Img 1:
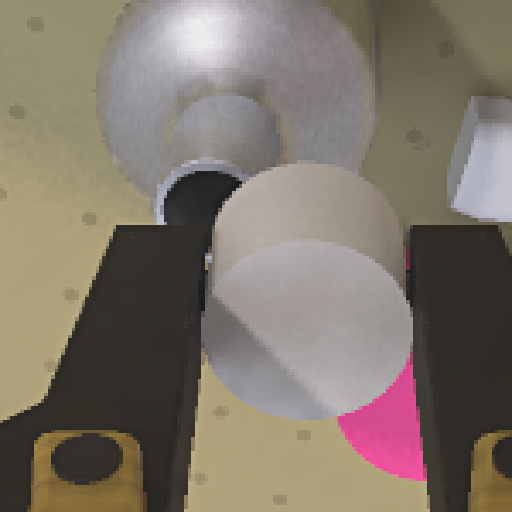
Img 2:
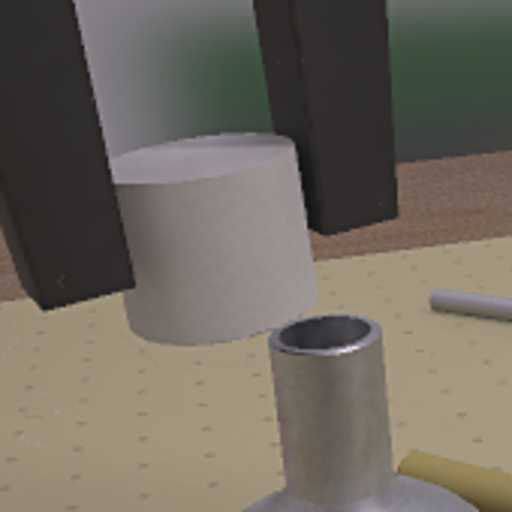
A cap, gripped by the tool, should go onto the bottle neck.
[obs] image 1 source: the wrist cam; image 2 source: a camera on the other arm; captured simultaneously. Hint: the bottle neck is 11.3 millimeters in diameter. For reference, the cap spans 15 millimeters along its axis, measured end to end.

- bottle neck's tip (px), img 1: [210, 213]
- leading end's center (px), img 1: [307, 247]
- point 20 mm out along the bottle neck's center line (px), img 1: [183, 324]
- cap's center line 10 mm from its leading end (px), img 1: [307, 303]
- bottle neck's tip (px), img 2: [324, 332]
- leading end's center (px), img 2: [224, 309]
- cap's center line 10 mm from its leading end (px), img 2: [205, 208]
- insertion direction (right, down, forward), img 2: [0.06, 0.93, 0.35]
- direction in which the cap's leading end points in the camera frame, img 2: [0.10, 0.92, 0.37]
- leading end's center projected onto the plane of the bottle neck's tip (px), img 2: [230, 351]
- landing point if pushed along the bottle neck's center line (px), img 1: [309, 225]
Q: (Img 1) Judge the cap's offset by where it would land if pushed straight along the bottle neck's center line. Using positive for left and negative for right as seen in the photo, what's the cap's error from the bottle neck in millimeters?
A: -9.6 mm
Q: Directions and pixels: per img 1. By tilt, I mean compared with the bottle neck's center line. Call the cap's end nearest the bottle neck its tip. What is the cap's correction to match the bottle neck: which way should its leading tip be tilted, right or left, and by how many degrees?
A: Right, 3 degrees
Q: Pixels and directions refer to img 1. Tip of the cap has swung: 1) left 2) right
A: 1
